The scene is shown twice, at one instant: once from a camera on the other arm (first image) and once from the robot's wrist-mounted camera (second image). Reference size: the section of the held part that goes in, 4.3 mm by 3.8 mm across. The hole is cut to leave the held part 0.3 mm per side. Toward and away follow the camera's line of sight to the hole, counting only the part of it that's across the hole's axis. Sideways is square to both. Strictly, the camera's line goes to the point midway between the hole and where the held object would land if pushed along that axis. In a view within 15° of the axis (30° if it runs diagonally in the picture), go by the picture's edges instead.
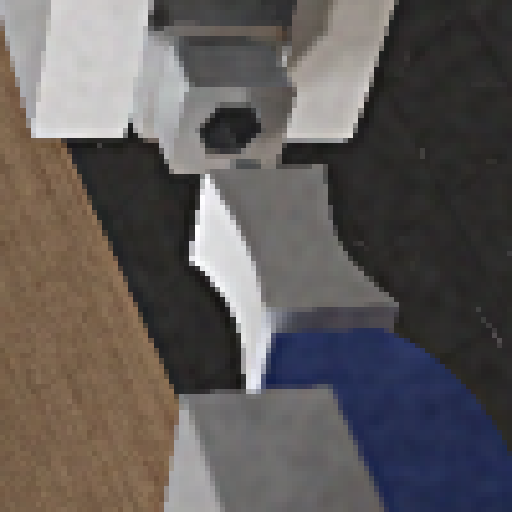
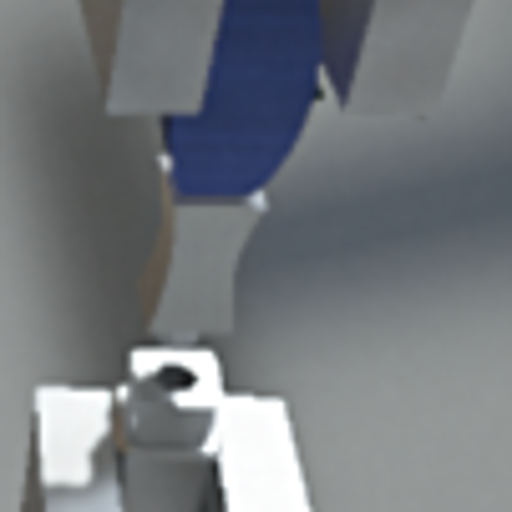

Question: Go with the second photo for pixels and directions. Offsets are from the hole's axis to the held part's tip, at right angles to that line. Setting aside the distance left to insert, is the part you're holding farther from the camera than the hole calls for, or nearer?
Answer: Farther
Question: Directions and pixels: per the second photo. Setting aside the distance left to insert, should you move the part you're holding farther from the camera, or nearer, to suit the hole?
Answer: Nearer
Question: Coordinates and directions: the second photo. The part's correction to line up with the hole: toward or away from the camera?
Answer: Toward
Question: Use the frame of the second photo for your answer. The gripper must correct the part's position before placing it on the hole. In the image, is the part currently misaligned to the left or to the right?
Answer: To the left
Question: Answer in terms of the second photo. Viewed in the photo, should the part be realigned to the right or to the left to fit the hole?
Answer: Right
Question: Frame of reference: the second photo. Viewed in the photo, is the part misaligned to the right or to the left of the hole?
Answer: Left
